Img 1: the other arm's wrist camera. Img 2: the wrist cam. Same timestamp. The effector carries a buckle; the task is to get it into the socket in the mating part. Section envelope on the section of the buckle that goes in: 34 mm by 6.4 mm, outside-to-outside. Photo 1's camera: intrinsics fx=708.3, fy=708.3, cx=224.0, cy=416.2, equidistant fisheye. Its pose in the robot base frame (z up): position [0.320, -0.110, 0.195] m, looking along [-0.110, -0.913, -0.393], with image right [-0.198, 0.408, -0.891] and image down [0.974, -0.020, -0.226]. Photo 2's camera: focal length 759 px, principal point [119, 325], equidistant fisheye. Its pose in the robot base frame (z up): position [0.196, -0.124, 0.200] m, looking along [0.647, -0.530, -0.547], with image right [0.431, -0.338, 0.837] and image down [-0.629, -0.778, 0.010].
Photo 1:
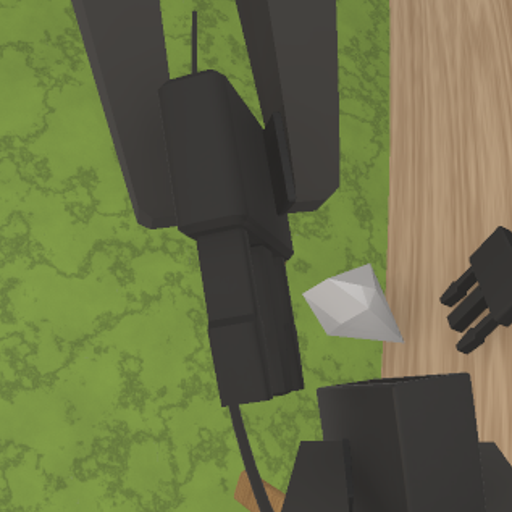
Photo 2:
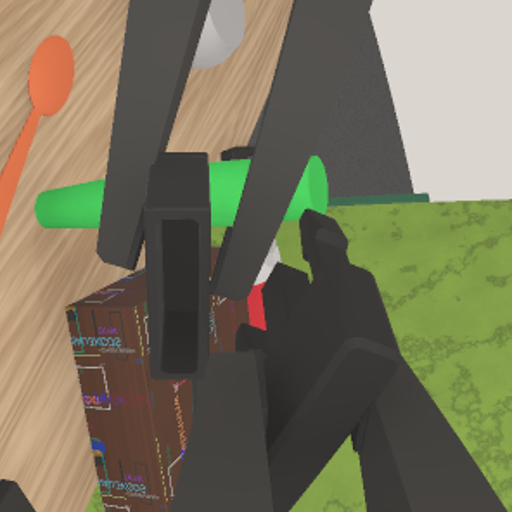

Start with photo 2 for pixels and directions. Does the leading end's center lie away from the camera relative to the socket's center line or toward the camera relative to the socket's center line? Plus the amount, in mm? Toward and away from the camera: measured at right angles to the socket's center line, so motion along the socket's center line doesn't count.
Toward, 3.5 mm
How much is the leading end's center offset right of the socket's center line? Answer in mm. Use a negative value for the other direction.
20.2
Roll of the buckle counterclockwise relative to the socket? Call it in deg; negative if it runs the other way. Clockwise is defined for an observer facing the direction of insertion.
-23
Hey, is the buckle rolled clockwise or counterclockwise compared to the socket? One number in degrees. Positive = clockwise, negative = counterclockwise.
23
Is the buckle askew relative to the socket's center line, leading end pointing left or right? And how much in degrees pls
0 degrees
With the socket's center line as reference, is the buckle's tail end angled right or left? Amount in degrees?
0 degrees
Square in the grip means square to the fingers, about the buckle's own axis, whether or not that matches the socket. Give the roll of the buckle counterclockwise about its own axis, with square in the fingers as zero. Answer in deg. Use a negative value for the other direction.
-23
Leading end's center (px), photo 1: [268, 396]
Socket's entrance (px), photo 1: [382, 380]
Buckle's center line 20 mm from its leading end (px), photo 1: [247, 263]
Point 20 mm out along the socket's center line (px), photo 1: [362, 258]
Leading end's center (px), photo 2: [284, 280]
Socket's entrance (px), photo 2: [178, 301]
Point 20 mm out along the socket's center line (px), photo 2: [176, 367]
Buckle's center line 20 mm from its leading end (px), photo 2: [295, 345]
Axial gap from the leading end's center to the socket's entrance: 0.4 mm
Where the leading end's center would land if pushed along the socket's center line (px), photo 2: [283, 278]
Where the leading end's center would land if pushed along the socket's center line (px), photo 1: [269, 399]
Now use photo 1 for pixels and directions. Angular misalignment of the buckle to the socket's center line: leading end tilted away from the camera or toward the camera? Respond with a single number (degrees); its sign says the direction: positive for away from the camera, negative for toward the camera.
0
